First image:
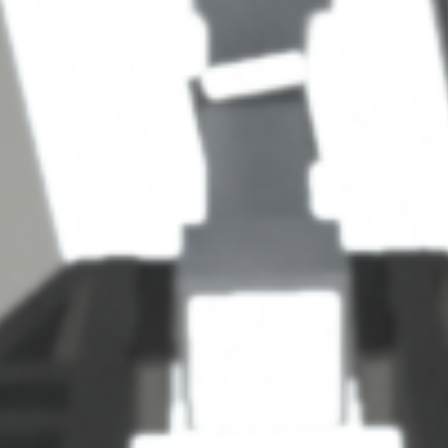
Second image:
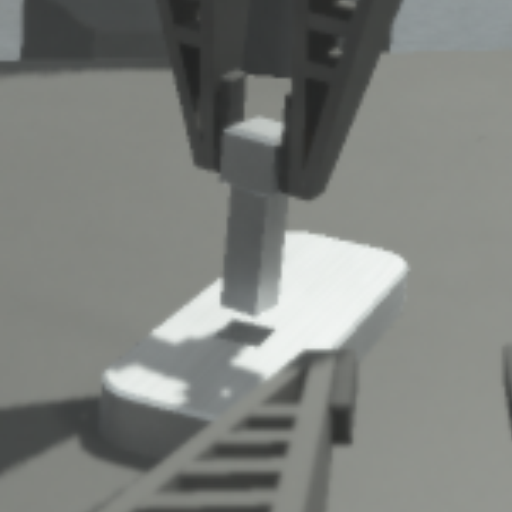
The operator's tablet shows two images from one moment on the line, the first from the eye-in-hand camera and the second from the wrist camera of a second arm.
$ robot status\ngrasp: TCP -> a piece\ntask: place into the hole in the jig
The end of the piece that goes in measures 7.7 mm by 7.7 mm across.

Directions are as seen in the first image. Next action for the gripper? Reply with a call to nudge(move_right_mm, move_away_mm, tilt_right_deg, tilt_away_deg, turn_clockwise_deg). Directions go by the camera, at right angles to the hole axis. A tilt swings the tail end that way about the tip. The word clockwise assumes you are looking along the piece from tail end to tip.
nudge(0.1, -0.5, 0, 0, -10)
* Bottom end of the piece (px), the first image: (254, 152)
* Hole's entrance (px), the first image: (254, 120)
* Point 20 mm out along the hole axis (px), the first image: (259, 227)
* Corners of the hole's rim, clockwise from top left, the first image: (185, 78), (300, 56), (322, 162), (208, 184)
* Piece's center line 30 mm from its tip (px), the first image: (263, 329)
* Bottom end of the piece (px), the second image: (249, 306)
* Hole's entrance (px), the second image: (244, 332)
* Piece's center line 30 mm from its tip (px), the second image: (263, 152)
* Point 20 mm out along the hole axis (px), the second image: (254, 232)
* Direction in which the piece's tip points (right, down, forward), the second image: [-0.13, 0.94, 0.32]
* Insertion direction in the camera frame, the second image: [-0.13, 0.94, 0.32]
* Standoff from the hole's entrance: 5.2 mm
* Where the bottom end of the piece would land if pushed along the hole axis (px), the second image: (246, 331)
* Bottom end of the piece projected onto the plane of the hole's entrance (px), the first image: (253, 126)
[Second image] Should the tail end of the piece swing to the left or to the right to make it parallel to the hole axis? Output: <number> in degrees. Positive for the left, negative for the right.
0
